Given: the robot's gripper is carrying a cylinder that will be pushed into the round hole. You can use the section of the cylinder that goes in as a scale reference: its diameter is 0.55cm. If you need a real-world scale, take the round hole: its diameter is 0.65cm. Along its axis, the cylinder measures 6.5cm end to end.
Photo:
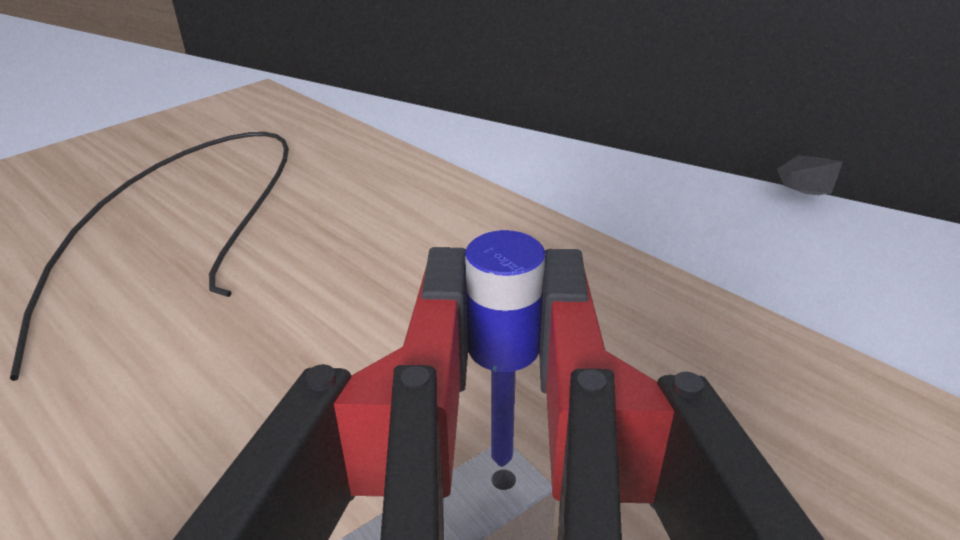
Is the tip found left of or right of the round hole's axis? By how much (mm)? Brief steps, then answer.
Tip at (501, 463), round hole at (503, 479)
Gap along the axis ≈ 8.4 mm
Pushed straight in, it lands at (501, 484)
Its miss has a component of 2.0 px left
Scale that way ≈ 3.86 px/mm
Offset = 2.0 / 3.86 = 0.5 mm
Final answer: Left, 0.5 mm
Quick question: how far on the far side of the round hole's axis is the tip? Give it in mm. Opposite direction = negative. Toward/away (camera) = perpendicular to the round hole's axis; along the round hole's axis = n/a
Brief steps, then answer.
Tip at (501, 463), round hole at (503, 479)
Gap along the axis ≈ 8.4 mm
Pushed straight in, it lands at (501, 484)
Its miss has a component of 4.7 px towards the camera
Scale that way ≈ 3.19 px/mm
Offset = 4.7 / 3.19 = 1.5 mm
Final answer: -1.5
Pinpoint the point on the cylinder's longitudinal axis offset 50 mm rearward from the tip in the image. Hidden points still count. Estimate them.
(504, 308)
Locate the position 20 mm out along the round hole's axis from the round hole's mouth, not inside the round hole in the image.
(504, 427)
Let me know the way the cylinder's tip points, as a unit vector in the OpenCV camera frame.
[0.01, 0.81, 0.59]
